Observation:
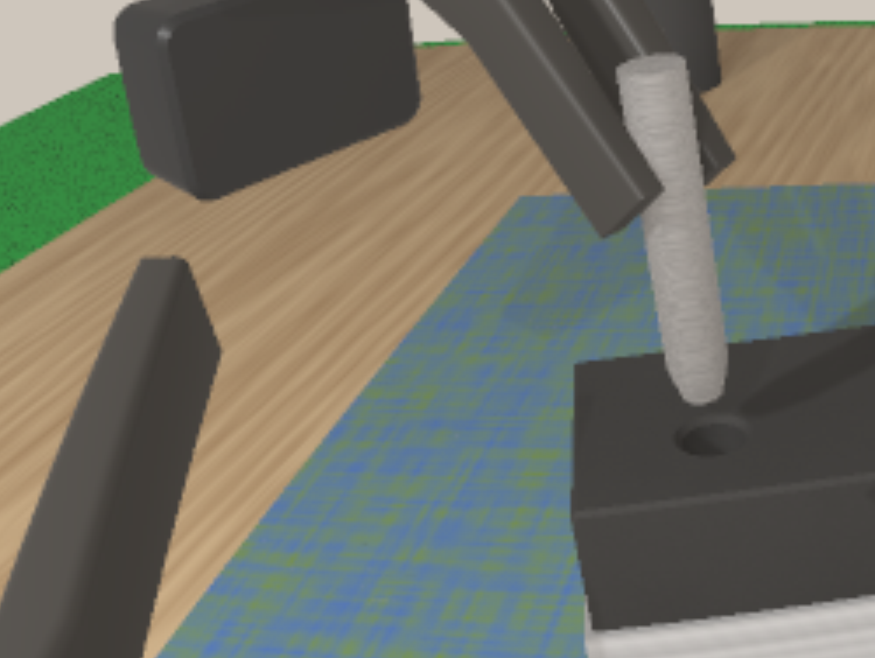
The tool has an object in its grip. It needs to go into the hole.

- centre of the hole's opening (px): (713, 434)
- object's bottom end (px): (702, 392)
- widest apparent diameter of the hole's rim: 65 px
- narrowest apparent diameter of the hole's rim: 34 px
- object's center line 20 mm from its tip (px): (680, 255)
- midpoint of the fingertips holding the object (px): (669, 198)
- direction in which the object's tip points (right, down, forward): [0.14, 0.88, 0.46]
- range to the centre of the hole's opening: 16.2 cm
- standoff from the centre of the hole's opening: 6.3 mm
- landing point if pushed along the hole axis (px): (707, 433)
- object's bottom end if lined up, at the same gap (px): (708, 393)
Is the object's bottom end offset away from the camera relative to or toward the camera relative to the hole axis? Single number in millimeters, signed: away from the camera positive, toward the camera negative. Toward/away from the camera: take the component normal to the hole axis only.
0.4
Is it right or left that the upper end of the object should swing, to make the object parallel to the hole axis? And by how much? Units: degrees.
2 deg right
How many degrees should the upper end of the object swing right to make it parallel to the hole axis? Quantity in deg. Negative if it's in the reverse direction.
2
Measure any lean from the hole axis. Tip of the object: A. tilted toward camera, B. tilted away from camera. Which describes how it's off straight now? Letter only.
B
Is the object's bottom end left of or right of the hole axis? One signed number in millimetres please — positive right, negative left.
-0.8
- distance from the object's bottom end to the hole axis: 0.9 mm
